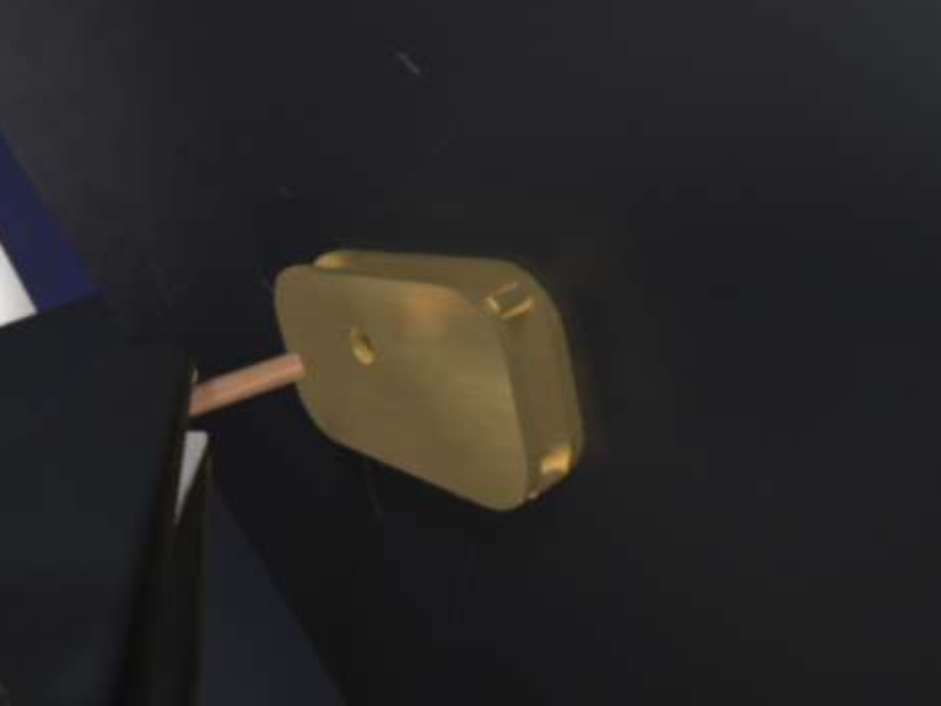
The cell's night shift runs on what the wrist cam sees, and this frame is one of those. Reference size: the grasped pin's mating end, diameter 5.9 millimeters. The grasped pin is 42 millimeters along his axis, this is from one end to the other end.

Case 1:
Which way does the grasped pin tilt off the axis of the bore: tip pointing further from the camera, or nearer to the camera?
Nearer
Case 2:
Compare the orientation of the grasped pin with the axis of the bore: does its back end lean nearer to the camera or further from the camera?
Further
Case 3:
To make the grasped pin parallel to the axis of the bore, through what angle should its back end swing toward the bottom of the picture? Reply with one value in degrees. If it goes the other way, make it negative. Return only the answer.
6
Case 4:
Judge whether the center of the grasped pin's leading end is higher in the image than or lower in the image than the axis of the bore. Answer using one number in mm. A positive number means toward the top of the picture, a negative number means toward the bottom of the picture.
2
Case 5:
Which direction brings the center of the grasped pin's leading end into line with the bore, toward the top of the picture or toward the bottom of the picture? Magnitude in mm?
2 mm down
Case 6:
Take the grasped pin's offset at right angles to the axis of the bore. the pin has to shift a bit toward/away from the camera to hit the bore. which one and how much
toward, 2 mm
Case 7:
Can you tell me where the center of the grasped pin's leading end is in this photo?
[299, 364]
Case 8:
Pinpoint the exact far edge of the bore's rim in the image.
[353, 350]
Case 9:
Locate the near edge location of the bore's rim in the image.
[369, 342]
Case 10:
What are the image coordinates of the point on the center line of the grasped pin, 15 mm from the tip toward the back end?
[233, 387]
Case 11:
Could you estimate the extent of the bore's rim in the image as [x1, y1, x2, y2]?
[350, 329, 372, 363]
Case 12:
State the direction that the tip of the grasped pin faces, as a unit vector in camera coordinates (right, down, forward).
[0.93, -0.30, 0.21]
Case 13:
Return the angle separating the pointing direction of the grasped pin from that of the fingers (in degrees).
64
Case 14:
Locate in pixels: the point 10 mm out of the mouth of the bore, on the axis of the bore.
[324, 363]
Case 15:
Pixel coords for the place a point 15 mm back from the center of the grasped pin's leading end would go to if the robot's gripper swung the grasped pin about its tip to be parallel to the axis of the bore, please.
[239, 391]
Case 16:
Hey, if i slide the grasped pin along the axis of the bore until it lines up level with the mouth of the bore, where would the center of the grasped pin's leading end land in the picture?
[353, 340]
